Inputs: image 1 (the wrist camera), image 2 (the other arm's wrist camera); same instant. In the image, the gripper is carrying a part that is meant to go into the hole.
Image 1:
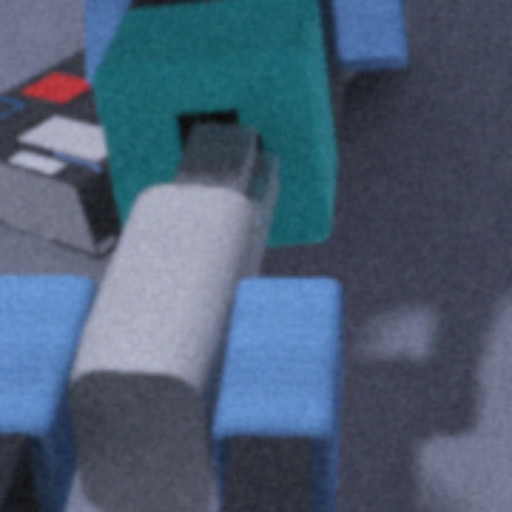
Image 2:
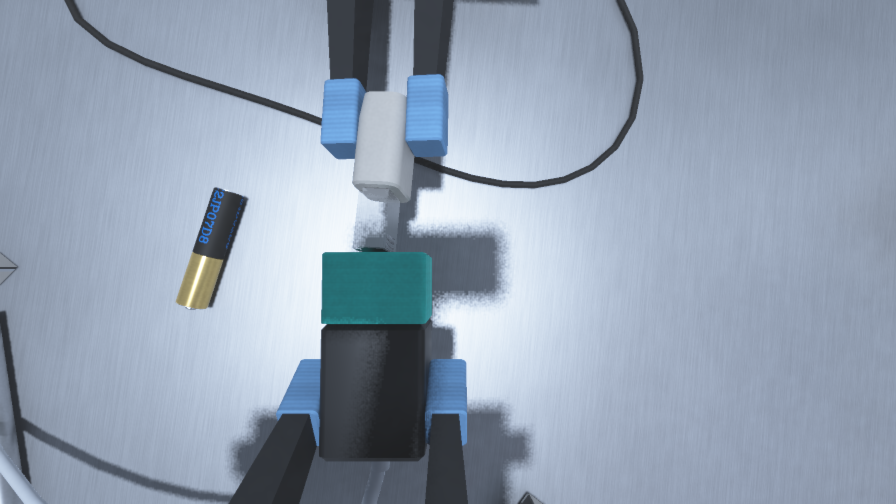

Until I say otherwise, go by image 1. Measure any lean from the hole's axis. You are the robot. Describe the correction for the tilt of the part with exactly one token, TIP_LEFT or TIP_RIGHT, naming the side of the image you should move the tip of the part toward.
TIP_LEFT

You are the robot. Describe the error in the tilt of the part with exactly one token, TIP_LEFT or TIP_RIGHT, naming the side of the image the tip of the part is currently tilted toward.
TIP_RIGHT

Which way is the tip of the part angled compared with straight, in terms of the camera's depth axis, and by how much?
Toward the camera, 6°
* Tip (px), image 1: (228, 167)
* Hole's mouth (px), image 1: (213, 158)
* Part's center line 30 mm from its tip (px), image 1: (165, 369)
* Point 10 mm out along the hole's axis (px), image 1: (200, 207)
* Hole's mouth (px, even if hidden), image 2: (382, 254)
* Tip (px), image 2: (376, 251)
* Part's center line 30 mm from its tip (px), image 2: (388, 138)
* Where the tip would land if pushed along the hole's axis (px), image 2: (376, 254)
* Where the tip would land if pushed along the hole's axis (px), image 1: (229, 163)
